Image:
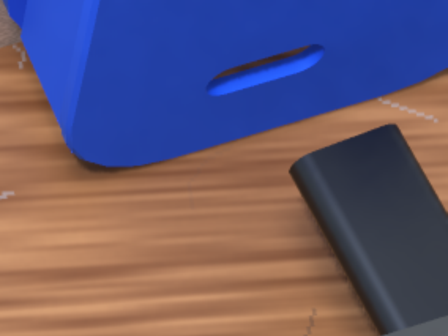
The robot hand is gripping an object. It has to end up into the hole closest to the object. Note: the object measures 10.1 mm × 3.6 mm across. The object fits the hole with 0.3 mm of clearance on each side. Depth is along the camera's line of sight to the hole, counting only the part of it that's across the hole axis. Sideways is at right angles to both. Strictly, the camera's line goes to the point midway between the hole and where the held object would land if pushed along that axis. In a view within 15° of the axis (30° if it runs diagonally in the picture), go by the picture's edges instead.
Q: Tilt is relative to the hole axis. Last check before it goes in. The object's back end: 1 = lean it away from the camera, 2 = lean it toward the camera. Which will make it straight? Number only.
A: 2
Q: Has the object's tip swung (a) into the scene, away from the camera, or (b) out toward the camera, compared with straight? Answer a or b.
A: b
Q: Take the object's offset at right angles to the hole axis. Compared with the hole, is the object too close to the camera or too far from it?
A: Too far
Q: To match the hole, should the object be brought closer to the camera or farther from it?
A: Closer
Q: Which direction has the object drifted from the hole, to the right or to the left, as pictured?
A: It has drifted to the right.
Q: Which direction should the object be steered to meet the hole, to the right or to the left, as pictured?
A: It should be steered to the left.
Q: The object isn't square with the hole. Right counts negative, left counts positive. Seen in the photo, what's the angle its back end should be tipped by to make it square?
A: 4°
